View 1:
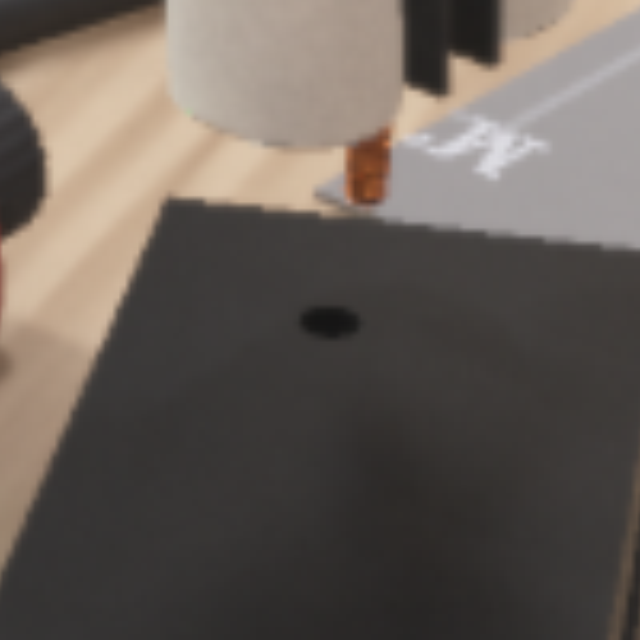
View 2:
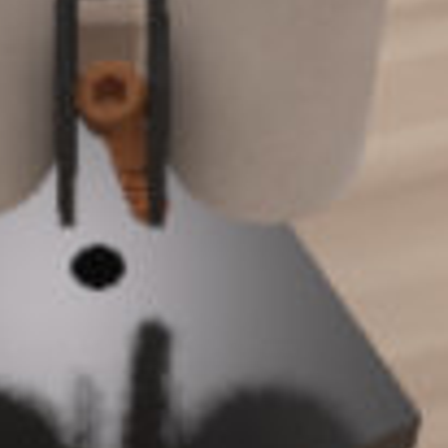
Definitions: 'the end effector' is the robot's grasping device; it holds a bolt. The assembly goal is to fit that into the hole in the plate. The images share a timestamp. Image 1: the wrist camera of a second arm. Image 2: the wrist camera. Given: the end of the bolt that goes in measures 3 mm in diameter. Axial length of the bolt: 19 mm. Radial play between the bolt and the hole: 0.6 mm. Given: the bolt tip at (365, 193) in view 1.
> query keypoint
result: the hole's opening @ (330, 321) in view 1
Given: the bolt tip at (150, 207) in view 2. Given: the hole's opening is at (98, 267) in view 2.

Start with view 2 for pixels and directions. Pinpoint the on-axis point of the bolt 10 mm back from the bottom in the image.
(129, 149)
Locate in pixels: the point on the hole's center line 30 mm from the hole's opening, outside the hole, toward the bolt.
(95, 2)
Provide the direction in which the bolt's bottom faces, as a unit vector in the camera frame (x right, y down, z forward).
[0.16, 0.46, 0.88]
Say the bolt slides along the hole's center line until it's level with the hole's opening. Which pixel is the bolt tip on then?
(148, 271)
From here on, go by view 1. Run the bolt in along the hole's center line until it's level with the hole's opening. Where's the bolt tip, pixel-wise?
(367, 302)
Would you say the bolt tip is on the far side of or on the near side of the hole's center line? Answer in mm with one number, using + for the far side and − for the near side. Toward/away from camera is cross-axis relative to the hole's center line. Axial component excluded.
3
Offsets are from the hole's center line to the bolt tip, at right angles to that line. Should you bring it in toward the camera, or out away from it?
In toward the camera
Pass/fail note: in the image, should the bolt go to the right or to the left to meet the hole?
To the left
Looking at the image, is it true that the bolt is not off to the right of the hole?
No
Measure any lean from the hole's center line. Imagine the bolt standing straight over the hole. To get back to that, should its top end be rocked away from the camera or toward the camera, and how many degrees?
Away from the camera, 15 degrees.
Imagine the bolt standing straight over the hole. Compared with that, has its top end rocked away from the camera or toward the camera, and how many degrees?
Toward the camera, 15 degrees.
